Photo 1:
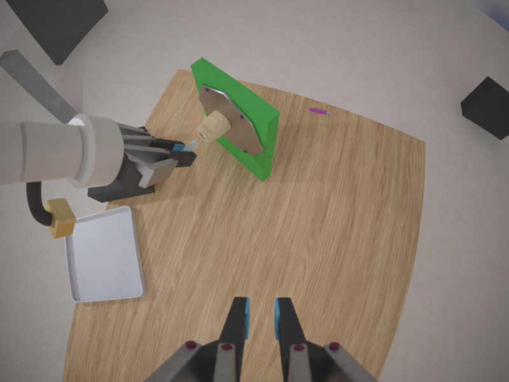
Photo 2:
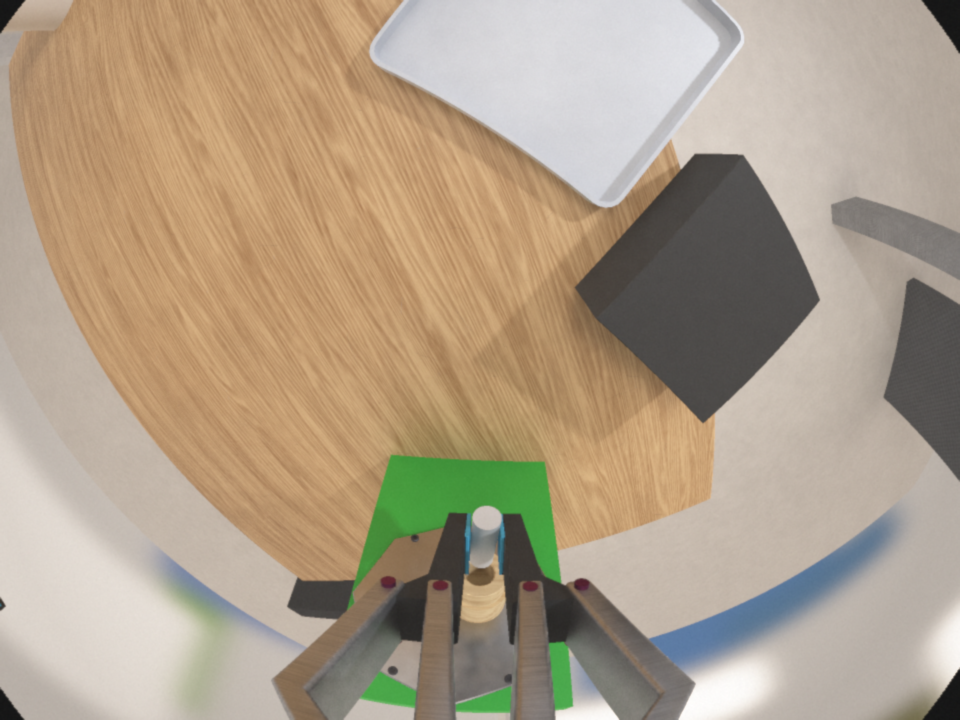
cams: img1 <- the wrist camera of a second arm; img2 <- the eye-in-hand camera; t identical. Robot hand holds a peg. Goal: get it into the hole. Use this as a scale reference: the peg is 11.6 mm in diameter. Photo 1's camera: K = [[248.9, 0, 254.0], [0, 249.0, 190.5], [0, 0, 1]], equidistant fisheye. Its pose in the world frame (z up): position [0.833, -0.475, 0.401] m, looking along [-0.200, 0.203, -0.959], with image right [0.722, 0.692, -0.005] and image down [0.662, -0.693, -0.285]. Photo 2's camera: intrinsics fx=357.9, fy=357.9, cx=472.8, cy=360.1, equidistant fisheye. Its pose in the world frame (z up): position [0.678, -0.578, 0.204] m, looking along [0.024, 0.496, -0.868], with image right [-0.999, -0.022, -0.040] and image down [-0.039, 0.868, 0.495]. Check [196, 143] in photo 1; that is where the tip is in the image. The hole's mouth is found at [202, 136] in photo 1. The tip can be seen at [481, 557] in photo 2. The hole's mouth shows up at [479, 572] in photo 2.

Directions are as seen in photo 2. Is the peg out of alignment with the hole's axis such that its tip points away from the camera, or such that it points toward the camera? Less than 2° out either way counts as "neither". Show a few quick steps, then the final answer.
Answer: Tip at [481, 557]
30 mm back along its center line: [485, 527]
If it were straight, that would be at [483, 523]
The difference has a component of 3.2 px toward the camera
At about 1.94 px/mm, that's 3.2 / 1.94 = 1.6 mm
Its tail end leans asin(1.6 / 30) = 3° that way, so its tip points away from the camera
So: away

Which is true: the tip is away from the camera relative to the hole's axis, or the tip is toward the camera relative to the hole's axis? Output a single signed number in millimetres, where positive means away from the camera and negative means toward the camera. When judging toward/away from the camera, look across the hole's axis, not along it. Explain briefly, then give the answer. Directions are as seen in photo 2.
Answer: Photo 2: tip at [481, 557], hole at [479, 572]
Photo 1: tip at [196, 143], hole at [202, 136]
Let g be the gap along the axis, d the offset away from photo 2's camera, and s the offset to the right in photo 2
s ≈ 0.0 mm
In photo 2 it looks 7.5 mm out along the axis: 0.45 g + 0.9 d = 7.5
In photo 1 it looks 11.3 mm out along the axis: 0.98 g + 0.18 d + 0.09 s = 11.3
Solving: g = 11.0 mm, d = 2.8 mm
So: 2.8

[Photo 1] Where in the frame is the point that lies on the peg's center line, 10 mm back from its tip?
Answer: [190, 148]

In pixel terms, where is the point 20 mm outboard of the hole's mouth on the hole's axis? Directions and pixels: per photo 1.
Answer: [190, 147]

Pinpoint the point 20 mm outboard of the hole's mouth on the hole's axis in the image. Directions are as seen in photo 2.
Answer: [481, 553]

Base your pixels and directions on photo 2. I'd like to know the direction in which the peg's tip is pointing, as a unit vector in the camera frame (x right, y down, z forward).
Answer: [-0.05, 0.84, 0.54]

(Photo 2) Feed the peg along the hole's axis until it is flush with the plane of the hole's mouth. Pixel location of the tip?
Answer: [480, 567]

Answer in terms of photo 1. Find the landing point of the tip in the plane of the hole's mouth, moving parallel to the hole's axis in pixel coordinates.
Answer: [202, 137]
